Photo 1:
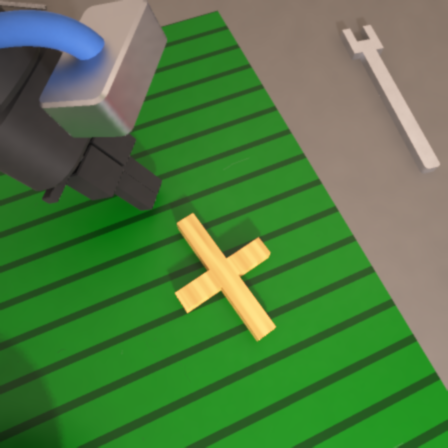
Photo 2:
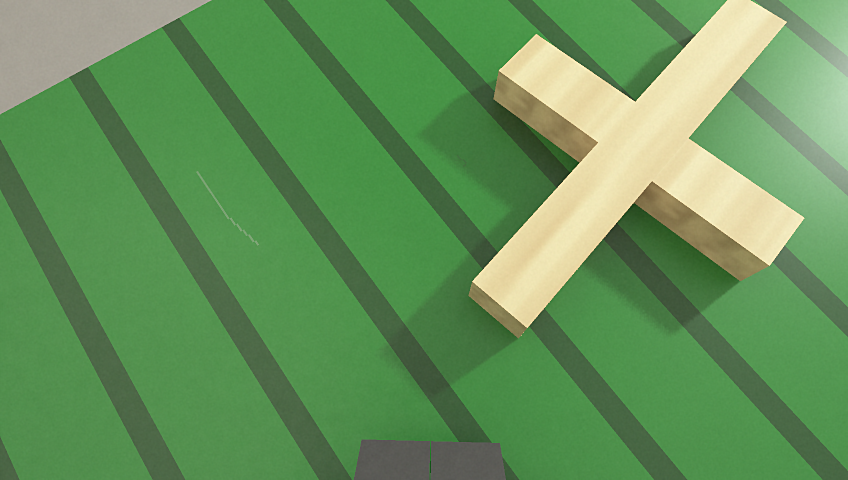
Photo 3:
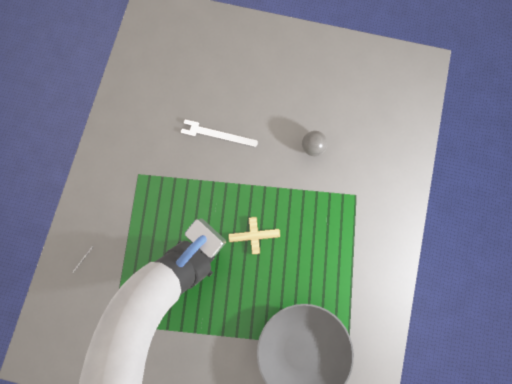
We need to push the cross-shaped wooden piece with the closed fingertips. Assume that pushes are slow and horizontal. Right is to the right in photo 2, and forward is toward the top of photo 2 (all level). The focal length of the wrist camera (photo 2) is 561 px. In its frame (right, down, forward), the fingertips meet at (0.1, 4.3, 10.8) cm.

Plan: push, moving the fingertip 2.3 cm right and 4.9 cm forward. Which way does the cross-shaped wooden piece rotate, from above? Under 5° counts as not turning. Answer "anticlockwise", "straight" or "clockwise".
clockwise

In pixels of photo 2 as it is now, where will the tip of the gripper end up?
(534, 223)

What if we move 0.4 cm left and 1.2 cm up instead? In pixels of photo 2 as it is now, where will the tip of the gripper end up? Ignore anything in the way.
(409, 464)
